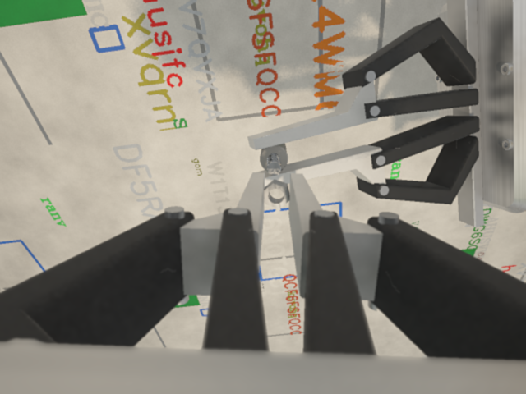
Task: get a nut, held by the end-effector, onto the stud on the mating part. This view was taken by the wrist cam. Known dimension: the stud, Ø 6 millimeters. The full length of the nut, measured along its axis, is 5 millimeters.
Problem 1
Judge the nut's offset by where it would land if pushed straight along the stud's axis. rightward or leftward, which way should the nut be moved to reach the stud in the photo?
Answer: leftward
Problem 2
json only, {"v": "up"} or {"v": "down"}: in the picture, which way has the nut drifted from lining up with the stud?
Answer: {"v": "down"}
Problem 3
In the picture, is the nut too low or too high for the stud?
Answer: It's too low in the picture.
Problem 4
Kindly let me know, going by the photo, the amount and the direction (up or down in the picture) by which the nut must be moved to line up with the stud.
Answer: Up, 9.0 mm
